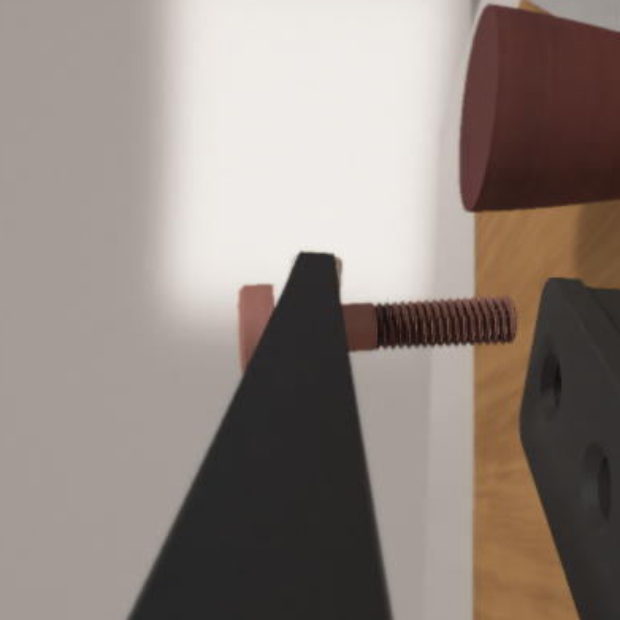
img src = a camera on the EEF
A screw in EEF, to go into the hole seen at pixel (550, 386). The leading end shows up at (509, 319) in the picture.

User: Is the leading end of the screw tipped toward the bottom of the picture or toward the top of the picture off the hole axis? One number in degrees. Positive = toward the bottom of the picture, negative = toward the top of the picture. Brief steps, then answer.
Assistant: Leading end at (509, 319)
30 mm back along its center line: (325, 328)
If it were straight, that would be at (325, 307)
The difference has a component of 21.6 px toward the bottom of the picture
At about 6.22 px/mm, that's 21.6 / 6.22 = 3.5 mm
Its tail end leans asin(3.5 / 30) = 7° that way, so its leading end points toward the top of the picture
=> -7
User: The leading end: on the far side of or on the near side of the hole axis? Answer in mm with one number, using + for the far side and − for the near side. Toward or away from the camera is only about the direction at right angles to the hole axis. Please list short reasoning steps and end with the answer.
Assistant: Leading end at (509, 319), hole at (550, 386)
Gap along the axis ≈ 8.8 mm
Pushed straight in, it lands at (564, 323)
Its miss has a component of 11.4 px to the near side
Scale that way ≈ 1.79 px/mm
Offset = 11.4 / 1.79 = 6.4 mm
=> -6.4
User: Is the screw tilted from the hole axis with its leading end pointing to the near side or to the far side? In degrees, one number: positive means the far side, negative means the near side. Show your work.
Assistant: If it were straight, the screw would be seen about 77° from end-on
It's seen about 73° from end-on
Its tail end leans 77 - 73 = 4° to the near side, so its leading end points to the far side
=> +4
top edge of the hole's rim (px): (551, 361)
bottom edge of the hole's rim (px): (549, 412)
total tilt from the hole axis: 8°
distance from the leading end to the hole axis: 12.4 mm
